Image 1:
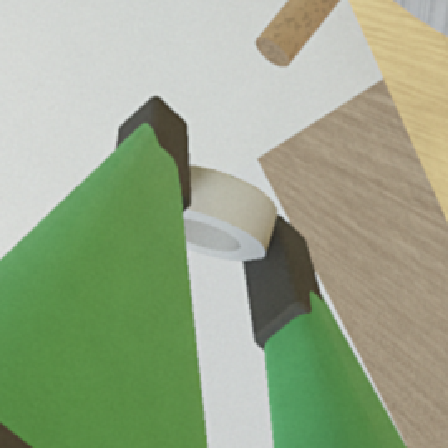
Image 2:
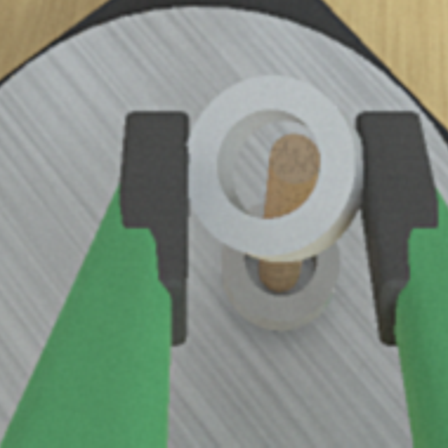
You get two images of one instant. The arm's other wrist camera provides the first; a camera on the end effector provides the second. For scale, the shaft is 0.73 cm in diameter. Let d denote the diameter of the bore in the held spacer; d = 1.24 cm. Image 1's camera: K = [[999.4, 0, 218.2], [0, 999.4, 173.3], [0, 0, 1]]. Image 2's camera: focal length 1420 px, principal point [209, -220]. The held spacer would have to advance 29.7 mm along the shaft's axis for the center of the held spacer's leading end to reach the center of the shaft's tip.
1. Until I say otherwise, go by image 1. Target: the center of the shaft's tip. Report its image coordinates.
[272, 52]
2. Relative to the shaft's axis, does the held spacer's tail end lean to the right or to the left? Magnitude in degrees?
19° right
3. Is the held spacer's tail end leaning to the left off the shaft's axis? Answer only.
no
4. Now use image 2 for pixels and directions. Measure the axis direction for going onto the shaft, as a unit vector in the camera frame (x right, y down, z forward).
[0.00, 0.57, 0.82]
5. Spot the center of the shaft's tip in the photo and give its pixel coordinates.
[295, 158]
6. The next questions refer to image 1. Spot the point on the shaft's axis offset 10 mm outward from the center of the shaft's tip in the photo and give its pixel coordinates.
[238, 94]
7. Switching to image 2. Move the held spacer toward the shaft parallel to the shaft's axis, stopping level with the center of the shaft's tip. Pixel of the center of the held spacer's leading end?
[273, 246]
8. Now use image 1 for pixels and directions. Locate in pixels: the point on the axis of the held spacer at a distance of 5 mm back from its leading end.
[205, 222]
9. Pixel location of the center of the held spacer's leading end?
[214, 193]
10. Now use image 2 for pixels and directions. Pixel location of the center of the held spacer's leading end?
[283, 173]
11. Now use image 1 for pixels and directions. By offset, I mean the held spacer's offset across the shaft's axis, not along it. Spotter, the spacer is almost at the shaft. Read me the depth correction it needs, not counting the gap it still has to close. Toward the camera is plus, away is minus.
-10.8 mm
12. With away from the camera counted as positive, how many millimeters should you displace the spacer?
10.8 mm
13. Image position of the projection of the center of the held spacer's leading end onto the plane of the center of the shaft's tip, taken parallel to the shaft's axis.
[321, 56]
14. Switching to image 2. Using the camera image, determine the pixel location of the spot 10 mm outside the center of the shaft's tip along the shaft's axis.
[298, 132]
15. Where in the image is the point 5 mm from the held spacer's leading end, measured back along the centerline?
[272, 166]
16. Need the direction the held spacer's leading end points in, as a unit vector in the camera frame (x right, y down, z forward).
[0.29, 0.40, 0.87]
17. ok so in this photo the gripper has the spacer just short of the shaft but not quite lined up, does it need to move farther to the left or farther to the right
farther to the right
